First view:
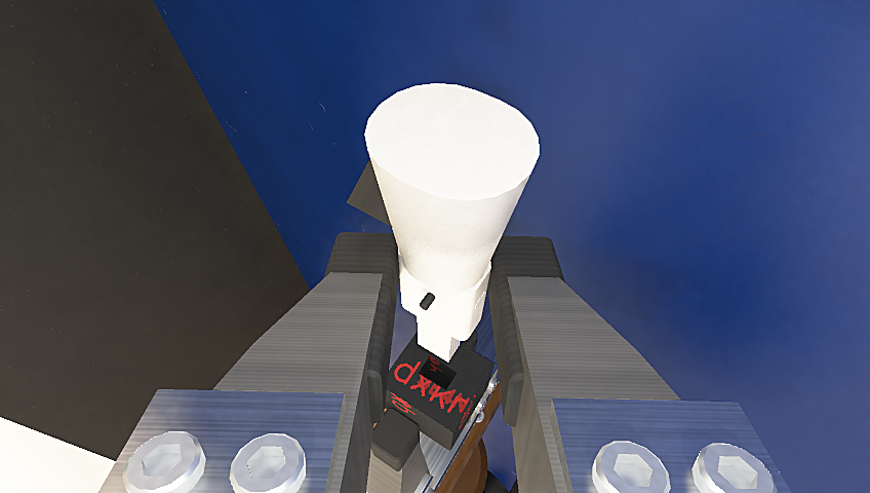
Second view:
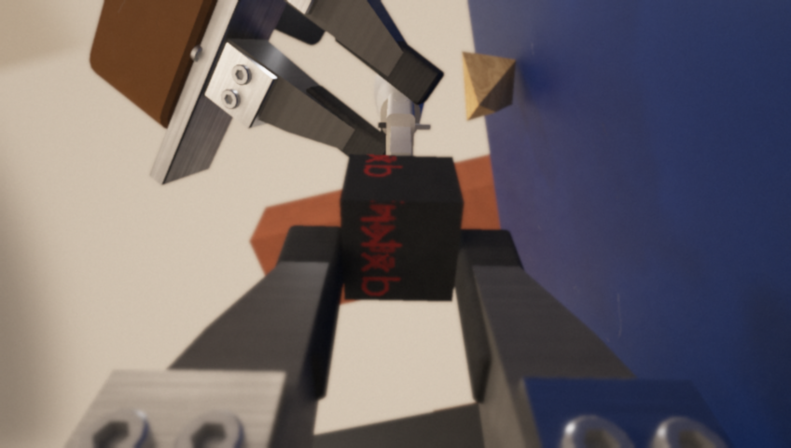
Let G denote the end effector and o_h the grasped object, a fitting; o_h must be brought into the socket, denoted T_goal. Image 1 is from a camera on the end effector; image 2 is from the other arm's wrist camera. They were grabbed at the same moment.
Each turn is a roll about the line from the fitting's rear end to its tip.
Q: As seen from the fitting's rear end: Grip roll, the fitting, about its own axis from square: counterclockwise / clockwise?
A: Clockwise
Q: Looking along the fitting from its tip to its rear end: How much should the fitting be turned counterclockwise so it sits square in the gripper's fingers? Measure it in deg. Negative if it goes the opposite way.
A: -31
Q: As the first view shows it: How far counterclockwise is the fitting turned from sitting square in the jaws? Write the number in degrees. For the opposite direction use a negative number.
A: -31
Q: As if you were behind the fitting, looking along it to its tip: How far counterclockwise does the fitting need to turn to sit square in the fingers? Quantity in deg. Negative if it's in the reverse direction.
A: 31
